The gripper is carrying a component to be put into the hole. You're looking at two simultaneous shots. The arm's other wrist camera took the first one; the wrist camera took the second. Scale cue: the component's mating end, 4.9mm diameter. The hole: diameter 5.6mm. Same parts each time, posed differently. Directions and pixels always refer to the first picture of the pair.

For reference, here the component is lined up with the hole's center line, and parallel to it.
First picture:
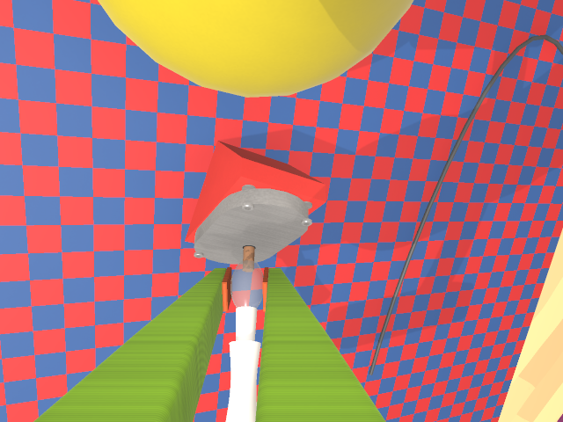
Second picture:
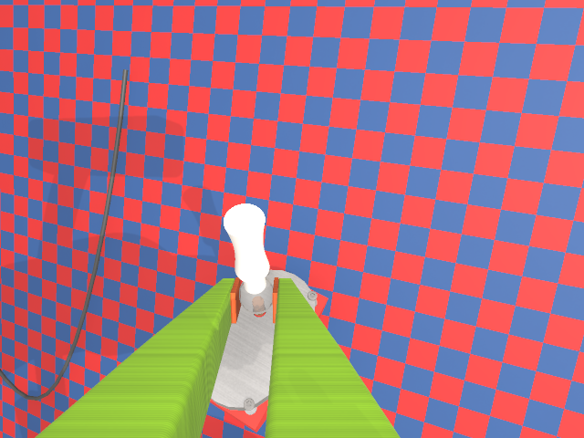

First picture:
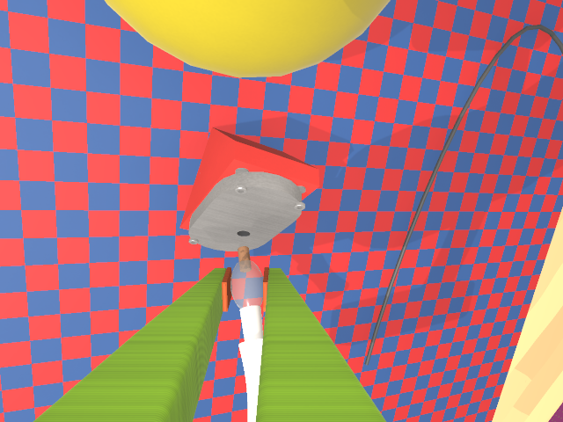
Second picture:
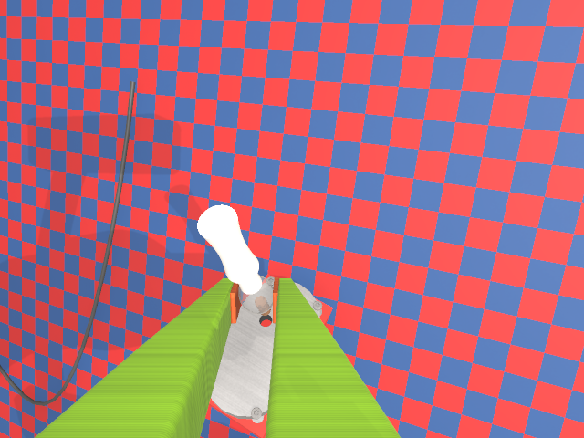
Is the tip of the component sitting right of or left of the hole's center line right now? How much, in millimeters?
0 mm

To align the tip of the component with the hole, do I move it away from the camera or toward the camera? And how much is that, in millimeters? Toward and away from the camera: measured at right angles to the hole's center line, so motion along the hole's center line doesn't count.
2 mm toward

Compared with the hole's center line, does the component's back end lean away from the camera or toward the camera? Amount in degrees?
1.0° toward
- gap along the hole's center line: 6 mm

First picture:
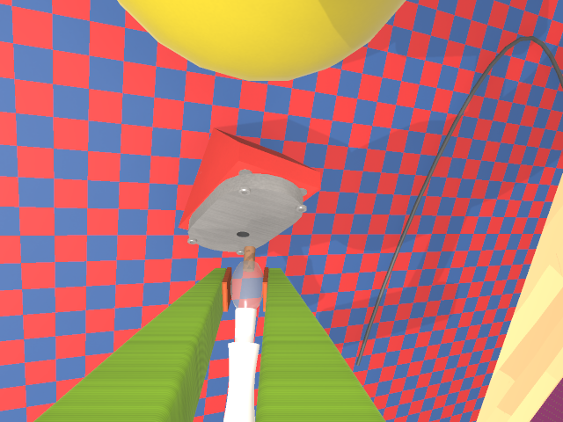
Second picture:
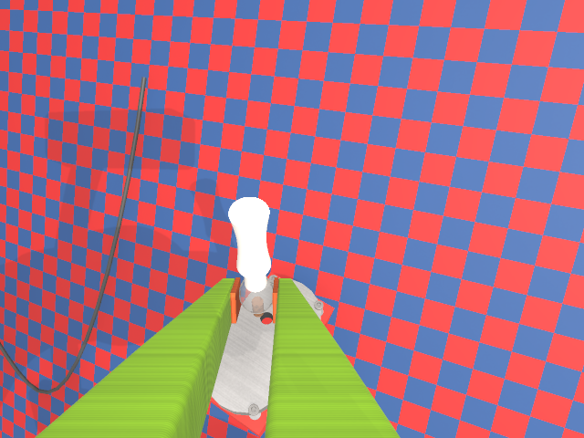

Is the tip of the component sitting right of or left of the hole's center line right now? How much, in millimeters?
3 mm right

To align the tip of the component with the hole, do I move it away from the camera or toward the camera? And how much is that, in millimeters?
0 mm

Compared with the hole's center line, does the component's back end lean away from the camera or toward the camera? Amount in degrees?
3.0° away
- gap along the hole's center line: 6 mm

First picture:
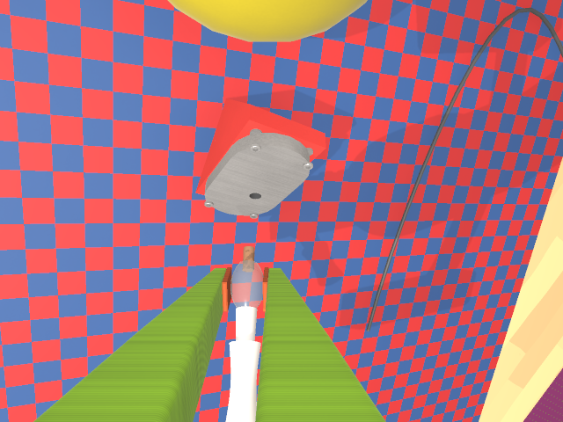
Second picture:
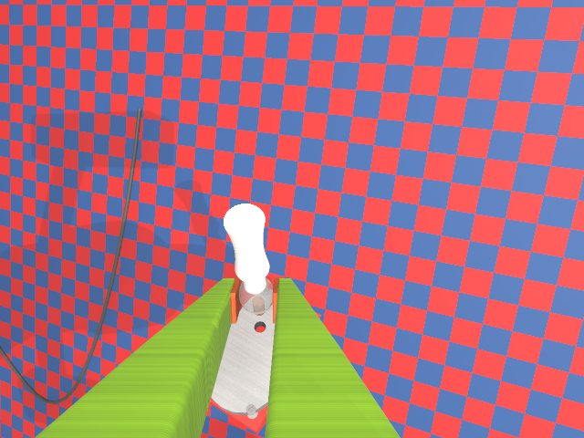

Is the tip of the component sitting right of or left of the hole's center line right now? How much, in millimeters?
2 mm left

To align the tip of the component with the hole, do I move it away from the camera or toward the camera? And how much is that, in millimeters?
3 mm away

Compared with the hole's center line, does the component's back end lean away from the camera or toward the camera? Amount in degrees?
0.0°
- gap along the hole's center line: 28 mm

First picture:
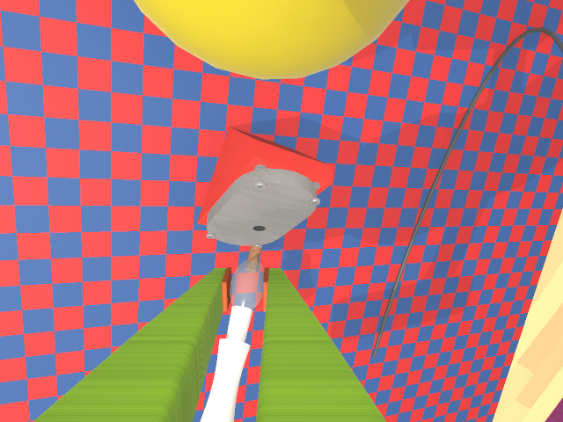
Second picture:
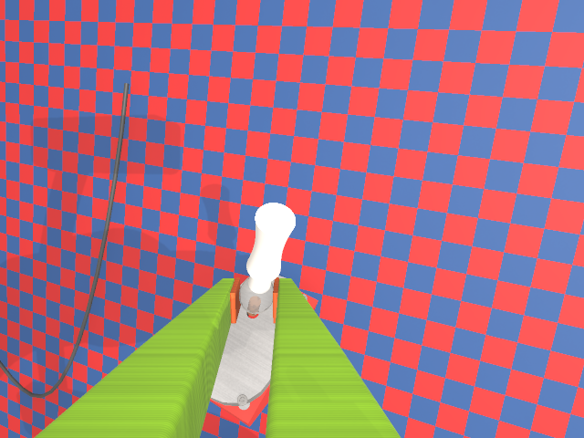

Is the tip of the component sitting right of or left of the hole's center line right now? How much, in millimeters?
1 mm left

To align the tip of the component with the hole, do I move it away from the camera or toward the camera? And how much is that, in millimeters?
4 mm away

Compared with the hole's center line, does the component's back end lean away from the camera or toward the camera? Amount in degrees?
1.7° away
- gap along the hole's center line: 12 mm

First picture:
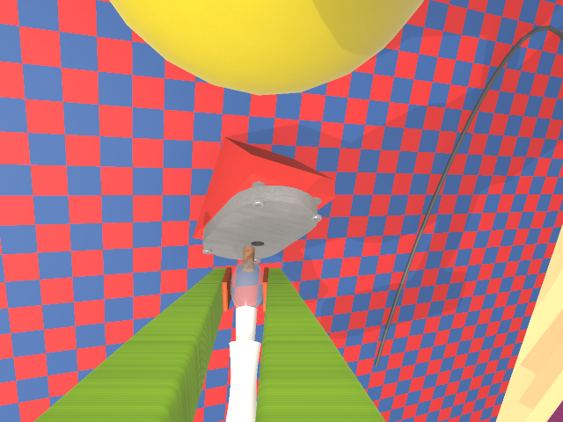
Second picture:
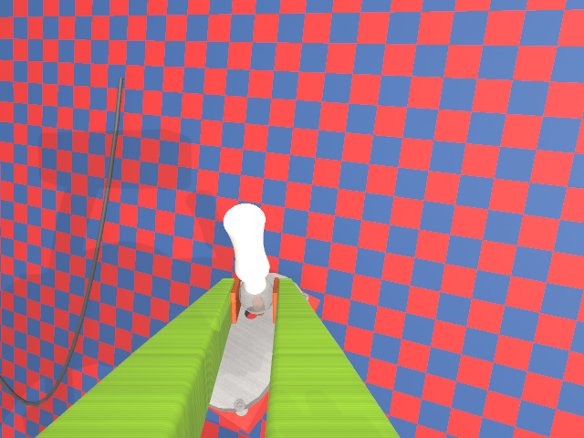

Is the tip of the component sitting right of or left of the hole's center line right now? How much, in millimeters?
4 mm left

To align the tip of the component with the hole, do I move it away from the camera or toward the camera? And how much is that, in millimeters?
0 mm

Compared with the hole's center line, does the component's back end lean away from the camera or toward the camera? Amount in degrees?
1.2° toward
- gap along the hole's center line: 2 mm
